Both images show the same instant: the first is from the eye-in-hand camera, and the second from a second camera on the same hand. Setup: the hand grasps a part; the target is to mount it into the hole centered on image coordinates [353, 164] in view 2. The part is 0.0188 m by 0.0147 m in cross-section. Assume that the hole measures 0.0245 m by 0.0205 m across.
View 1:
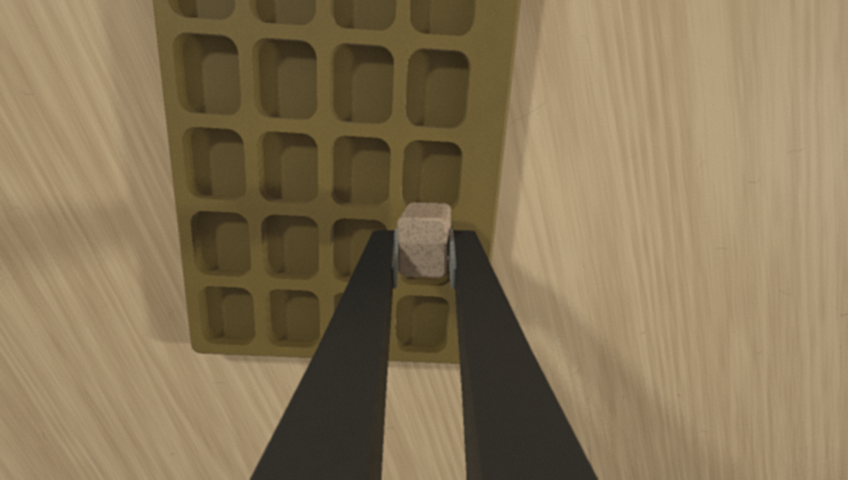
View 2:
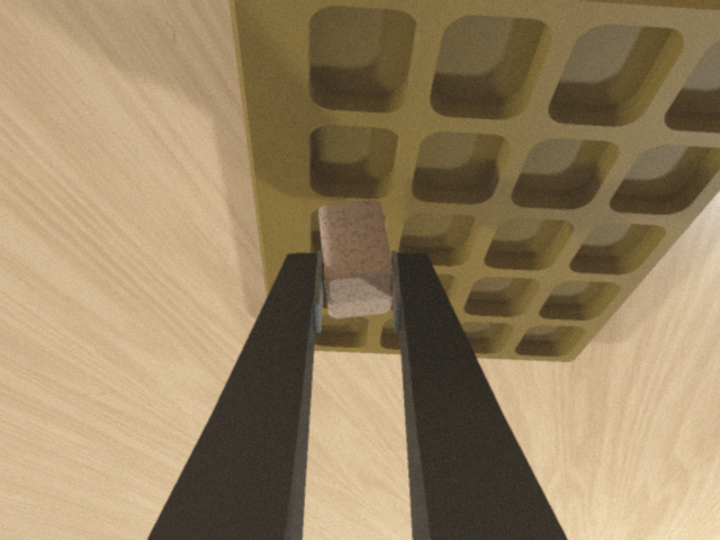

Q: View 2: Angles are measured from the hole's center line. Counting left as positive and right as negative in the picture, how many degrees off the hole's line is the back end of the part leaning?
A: -8°
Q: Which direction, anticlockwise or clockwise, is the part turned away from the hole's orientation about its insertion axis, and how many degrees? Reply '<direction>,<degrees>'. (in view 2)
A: anticlockwise,4
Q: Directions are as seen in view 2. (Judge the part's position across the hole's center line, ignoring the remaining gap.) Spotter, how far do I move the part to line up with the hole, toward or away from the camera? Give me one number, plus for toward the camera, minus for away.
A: +12 mm
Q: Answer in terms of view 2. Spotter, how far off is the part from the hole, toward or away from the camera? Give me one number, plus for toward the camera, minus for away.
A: -12 mm
